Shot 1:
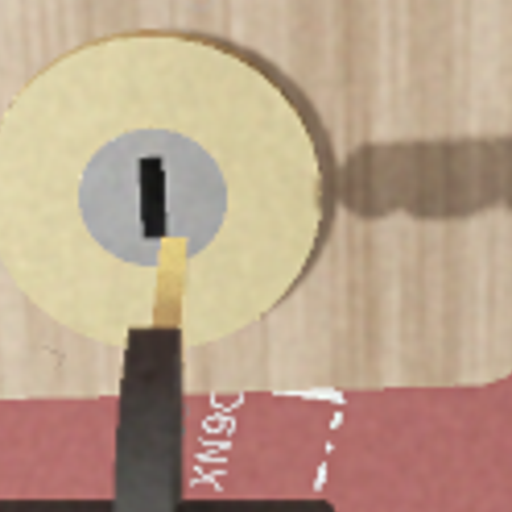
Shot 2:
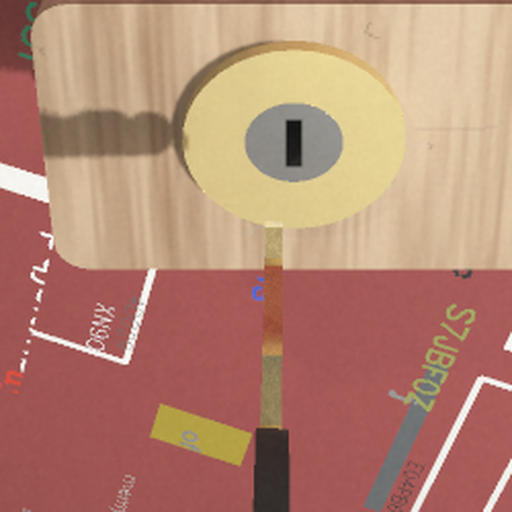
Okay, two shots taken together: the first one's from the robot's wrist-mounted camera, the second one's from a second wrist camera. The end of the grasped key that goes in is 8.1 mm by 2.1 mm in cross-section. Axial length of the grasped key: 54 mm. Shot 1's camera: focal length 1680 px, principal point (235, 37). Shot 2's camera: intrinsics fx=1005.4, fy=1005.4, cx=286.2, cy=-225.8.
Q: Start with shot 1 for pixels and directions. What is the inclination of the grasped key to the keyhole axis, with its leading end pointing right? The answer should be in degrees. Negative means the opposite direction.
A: 0
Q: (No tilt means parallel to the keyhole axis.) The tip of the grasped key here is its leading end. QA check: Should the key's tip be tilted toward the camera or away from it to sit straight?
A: The tip should be tilted 2° toward the camera.
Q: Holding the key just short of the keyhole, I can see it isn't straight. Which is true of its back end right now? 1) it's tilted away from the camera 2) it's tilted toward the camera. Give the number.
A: 2
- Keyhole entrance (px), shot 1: (152, 198)
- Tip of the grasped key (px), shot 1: (175, 269)
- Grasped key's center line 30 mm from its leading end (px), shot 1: (160, 447)
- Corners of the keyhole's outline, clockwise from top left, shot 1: (137, 157), (163, 156), (167, 238), (142, 239)
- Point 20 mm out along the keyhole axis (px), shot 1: (141, 294)
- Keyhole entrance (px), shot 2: (294, 142)
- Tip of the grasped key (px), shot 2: (273, 228)
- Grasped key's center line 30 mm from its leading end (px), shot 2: (269, 469)
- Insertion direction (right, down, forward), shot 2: [0.00, -0.36, 0.93]
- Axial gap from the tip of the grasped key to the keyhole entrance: 1.6 cm
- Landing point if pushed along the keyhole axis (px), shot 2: (275, 143)
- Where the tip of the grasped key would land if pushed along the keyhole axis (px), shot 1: (181, 196)
